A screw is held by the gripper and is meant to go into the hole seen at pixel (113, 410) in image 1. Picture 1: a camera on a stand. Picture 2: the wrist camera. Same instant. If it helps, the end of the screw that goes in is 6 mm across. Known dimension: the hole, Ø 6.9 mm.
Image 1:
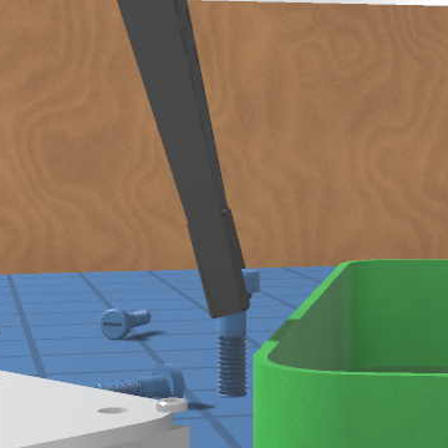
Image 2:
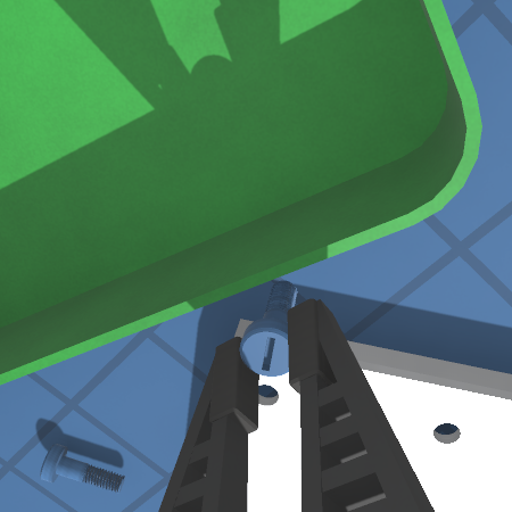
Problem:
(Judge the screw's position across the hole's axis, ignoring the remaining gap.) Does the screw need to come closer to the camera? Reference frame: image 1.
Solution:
No.
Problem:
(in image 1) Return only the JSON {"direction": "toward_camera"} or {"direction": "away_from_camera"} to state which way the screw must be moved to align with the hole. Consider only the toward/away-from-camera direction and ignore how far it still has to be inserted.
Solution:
{"direction": "away_from_camera"}
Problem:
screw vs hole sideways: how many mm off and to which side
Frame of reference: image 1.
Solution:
24.4 mm, right
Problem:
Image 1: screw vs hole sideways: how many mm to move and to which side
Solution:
24.4 mm, left
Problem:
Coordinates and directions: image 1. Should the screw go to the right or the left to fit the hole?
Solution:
It should go to the left.
